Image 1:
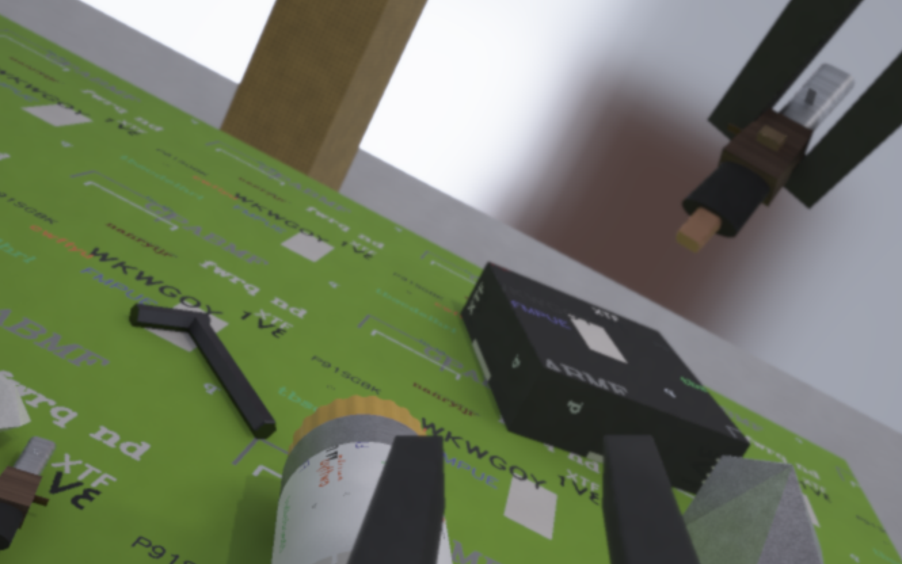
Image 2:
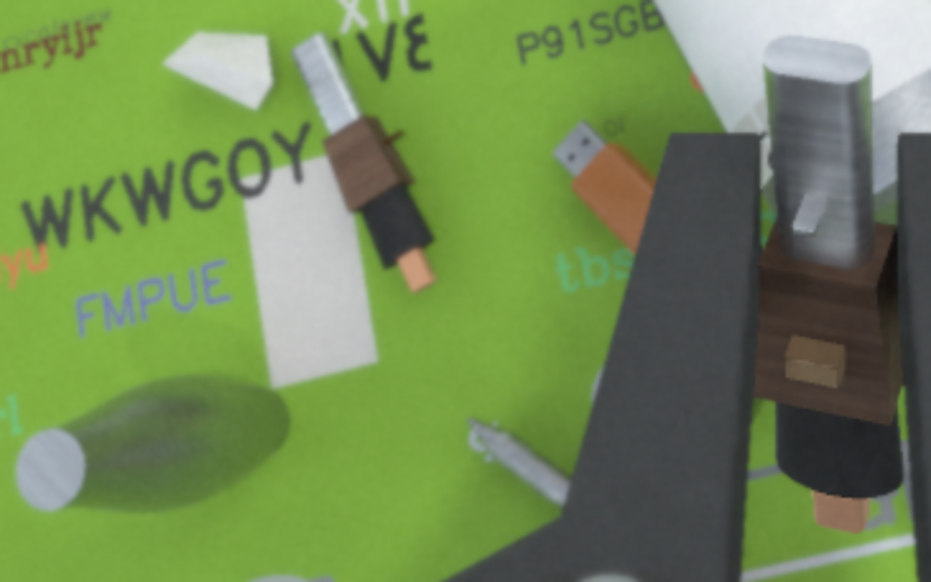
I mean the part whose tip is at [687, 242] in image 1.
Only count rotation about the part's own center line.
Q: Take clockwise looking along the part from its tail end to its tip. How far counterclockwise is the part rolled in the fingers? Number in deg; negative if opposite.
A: -15
